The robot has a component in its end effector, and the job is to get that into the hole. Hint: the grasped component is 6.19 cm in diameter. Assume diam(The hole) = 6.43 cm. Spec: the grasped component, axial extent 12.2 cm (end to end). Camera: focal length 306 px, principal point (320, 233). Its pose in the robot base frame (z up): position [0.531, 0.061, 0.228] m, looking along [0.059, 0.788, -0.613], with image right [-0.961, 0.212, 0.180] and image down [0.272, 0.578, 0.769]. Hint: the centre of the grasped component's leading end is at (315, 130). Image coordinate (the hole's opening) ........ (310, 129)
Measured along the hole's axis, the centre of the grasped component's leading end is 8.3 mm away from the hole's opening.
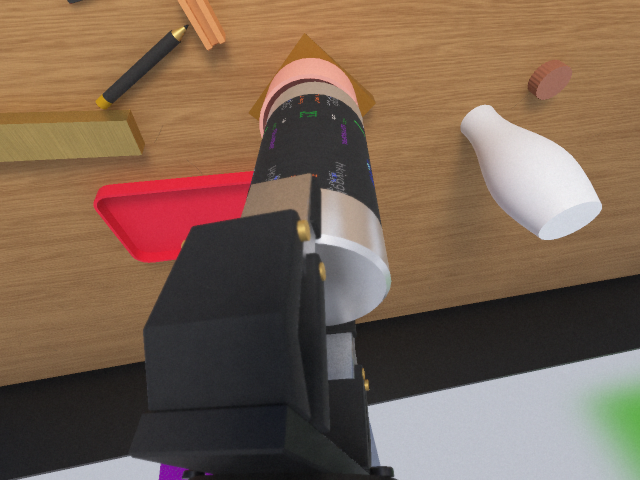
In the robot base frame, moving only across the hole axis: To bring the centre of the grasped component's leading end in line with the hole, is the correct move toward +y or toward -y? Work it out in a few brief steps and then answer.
Move to the right ≈ -3.1 mm, along [-0.95, 0.25, 0.18]
Move further from the camera ≈ 3.4 mm, along [0.28, 0.95, 0.14]
y: -3.1 × 0.25 + 3.4 × 0.95 = 2.5 mm
Final answer: +y
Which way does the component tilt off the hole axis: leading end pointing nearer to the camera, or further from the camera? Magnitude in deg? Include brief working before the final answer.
If it were straight, the component would be seen about 24° from end-on
It's seen about 29° from end-on
Its back end leans 29 - 24 = 5° further from the camera, so its leading end points nearer to the camera
Final answer: nearer, 5°
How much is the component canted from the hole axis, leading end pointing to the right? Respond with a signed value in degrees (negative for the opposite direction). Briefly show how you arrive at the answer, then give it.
Leading end at (315, 130)
30 mm back along its center line: (314, 156)
If it were straight, that would be at (314, 152)
The difference has a component of 0.5 px to the left
At about 1.72 px/mm, that's 0.5 / 1.72 = 0.3 mm
Its back end leans asin(0.3 / 30) = 1° that way, so its leading end points to the right
Final answer: 1
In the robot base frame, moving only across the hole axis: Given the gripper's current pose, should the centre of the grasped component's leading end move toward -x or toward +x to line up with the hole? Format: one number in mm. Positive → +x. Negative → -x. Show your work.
Move to the right ≈ -3.1 mm, along [-0.95, 0.25, 0.18]
Move further from the camera ≈ 3.4 mm, along [0.28, 0.95, 0.14]
x: -3.1 × -0.95 + 3.4 × 0.28 = 3.9 mm
Final answer: 3.9
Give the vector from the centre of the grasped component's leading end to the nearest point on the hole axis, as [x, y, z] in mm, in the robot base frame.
[3.8, 2.4, -0.1]
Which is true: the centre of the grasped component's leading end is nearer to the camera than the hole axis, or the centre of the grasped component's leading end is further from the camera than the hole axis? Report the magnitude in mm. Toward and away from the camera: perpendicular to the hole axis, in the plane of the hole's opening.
nearer, 3.4 mm
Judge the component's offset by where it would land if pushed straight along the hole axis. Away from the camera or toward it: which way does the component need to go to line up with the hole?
away
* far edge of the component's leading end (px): (314, 167)
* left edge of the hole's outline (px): (263, 127)
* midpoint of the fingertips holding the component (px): (311, 254)
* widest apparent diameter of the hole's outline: 95 px
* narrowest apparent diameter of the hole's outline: 92 px
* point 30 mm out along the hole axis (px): (309, 150)
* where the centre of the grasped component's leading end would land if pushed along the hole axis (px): (315, 124)
